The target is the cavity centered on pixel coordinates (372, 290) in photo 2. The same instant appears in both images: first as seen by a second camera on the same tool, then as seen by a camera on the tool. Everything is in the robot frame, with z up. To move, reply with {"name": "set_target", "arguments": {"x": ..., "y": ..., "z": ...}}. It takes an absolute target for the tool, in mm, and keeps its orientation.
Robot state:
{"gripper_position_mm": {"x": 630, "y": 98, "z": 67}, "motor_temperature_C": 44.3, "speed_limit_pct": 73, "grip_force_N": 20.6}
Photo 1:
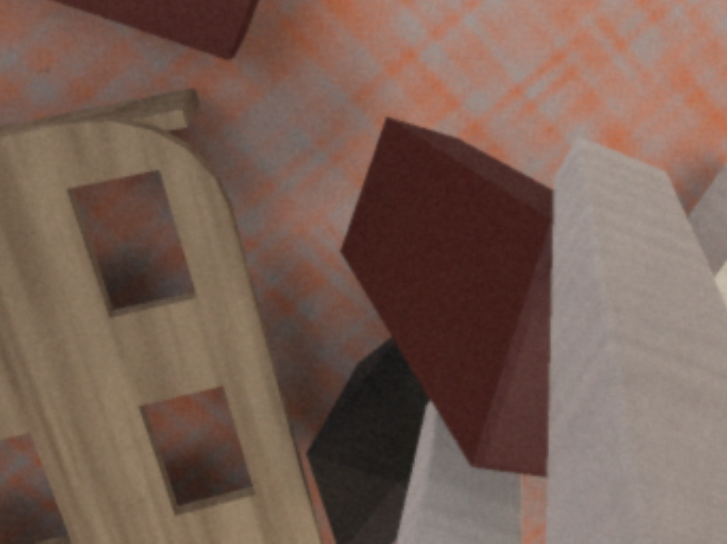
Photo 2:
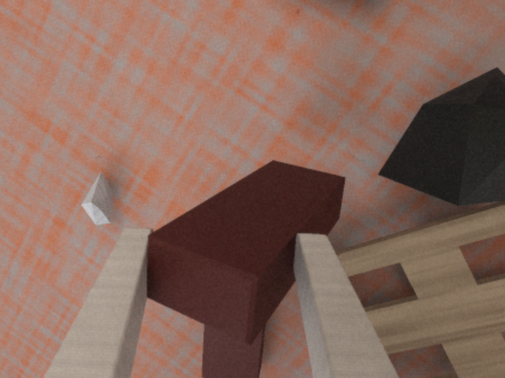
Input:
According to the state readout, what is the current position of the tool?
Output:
{"x": 630, "y": 98, "z": 67}
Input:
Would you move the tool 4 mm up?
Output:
{"name": "set_target", "arguments": {"x": 630, "y": 98, "z": 71}}
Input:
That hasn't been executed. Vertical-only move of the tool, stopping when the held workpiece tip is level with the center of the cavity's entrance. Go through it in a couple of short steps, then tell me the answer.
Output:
Now at {"x": 630, "y": 98, "z": 67}
Move by {"x": 0, "y": 0, "z": -6}
x: 630 + 0 = 630
y: 98 + 0 = 98
z: 67 - 6 = 61
Answer: {"name": "set_target", "arguments": {"x": 630, "y": 98, "z": 61}}
